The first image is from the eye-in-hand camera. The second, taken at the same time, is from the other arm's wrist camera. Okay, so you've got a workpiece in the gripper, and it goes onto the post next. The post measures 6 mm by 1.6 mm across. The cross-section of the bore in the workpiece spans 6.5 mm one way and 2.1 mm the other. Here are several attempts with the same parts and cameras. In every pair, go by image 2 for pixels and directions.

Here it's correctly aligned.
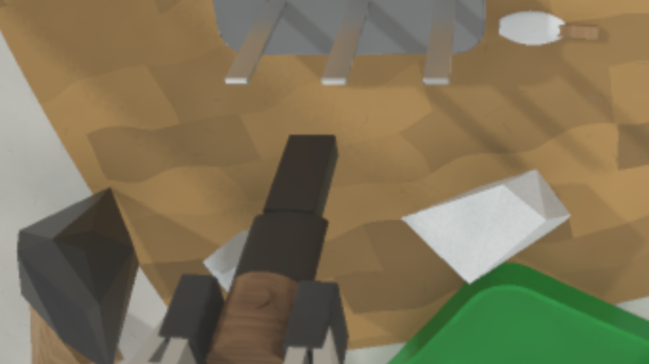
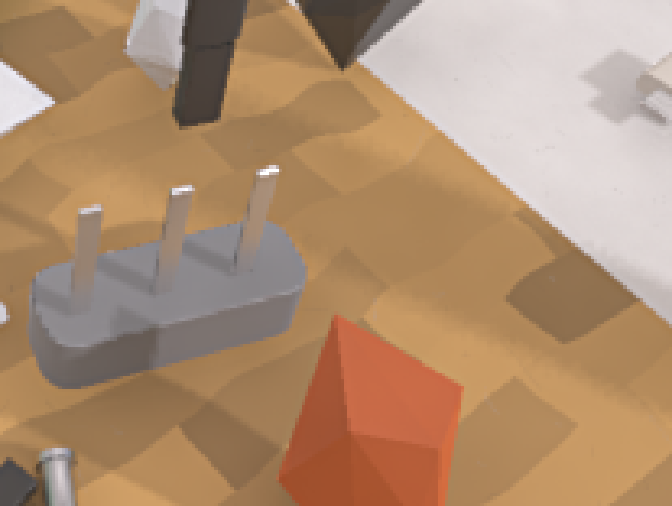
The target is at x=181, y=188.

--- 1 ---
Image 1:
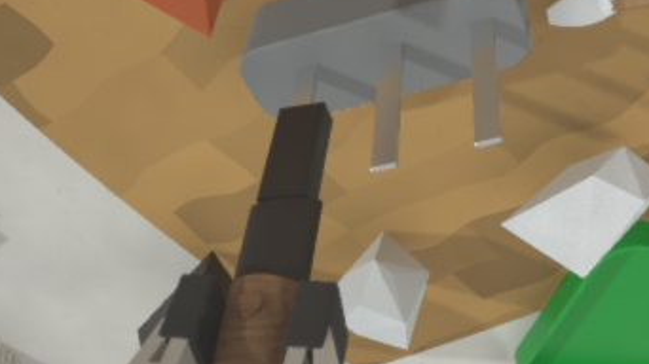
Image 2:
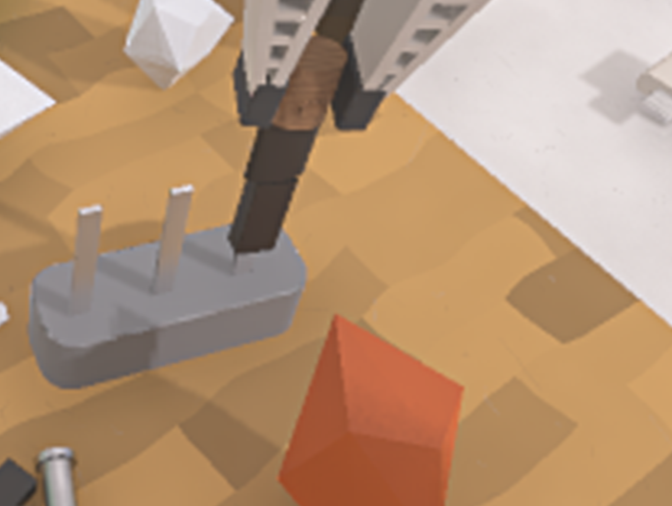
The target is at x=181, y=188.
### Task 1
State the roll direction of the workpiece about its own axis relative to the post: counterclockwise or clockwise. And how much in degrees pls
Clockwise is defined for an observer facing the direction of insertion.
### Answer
clockwise, 4.7 degrees

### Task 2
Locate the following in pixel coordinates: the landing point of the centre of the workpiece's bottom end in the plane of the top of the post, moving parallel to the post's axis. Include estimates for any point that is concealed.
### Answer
x=248, y=251

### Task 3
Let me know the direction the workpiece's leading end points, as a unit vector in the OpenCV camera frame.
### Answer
[-0.12, 0.73, 0.67]

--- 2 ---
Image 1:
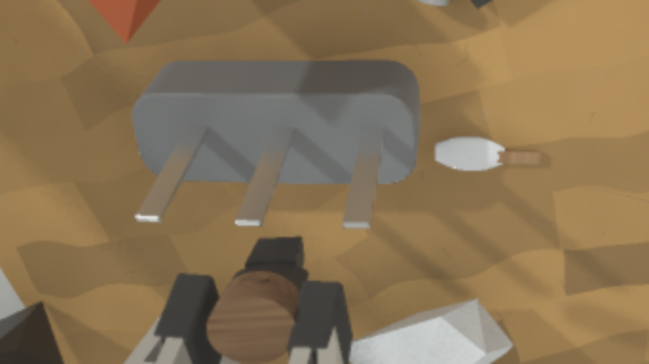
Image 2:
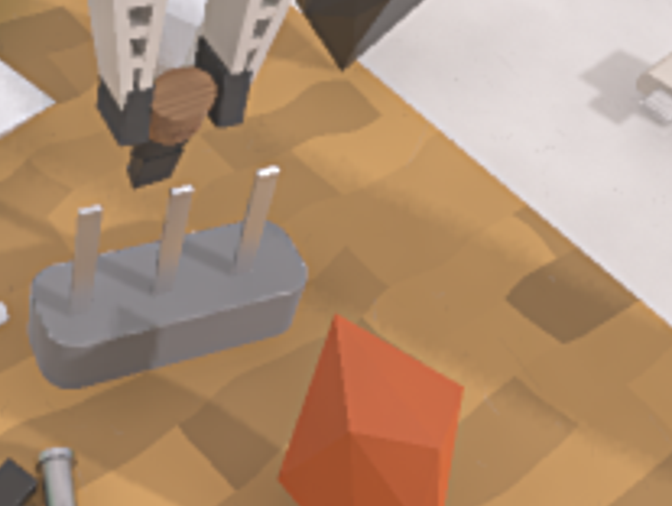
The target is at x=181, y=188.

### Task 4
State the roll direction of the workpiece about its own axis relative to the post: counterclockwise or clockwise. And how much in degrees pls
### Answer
counterclockwise, 0.7 degrees

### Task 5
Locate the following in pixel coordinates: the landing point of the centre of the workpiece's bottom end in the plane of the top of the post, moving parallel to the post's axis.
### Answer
x=147, y=179

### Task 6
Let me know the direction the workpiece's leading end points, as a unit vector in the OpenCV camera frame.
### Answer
[-0.07, 0.34, 0.94]

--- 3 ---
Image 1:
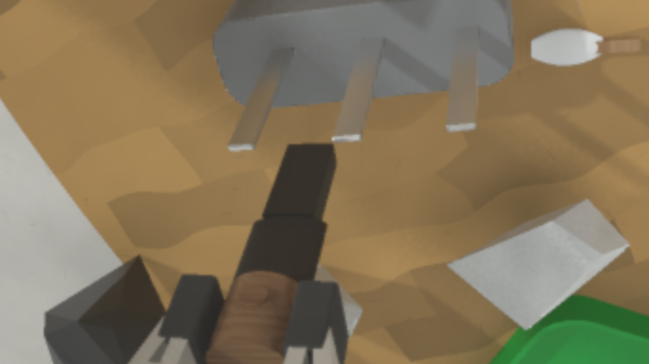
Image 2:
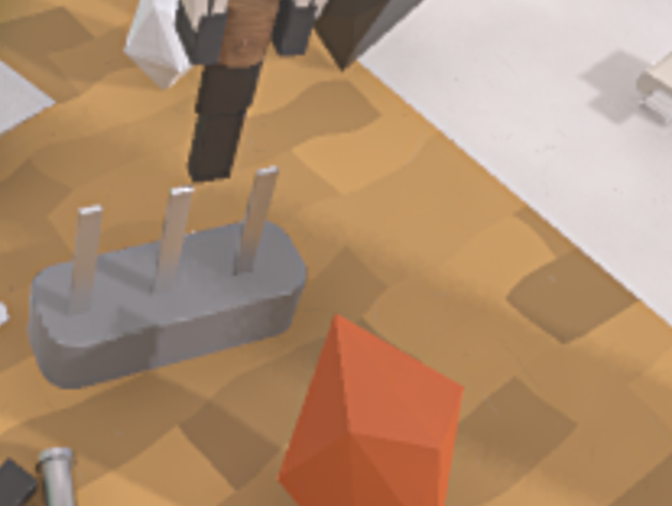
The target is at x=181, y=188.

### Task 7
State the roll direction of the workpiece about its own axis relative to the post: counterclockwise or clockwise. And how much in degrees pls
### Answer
clockwise, 4.6 degrees

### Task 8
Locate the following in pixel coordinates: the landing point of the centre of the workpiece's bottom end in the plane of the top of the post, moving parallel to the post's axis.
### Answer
x=207, y=176

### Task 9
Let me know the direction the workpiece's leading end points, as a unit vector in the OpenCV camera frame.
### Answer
[-0.08, 0.69, 0.72]

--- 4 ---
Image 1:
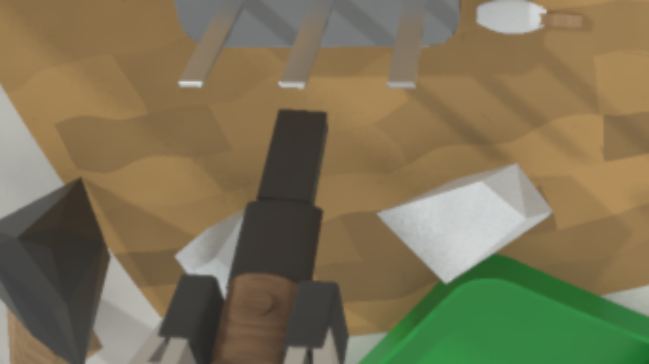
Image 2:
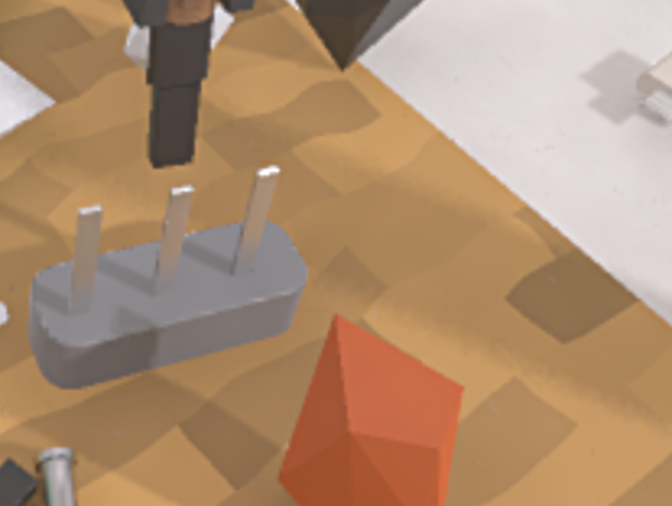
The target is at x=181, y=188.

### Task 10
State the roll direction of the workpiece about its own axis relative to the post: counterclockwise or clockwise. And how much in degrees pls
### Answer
clockwise, 5.3 degrees

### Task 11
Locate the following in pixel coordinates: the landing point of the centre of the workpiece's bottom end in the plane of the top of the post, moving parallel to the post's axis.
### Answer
x=163, y=195

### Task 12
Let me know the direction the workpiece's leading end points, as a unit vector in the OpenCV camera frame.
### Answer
[-0.02, 0.78, 0.62]
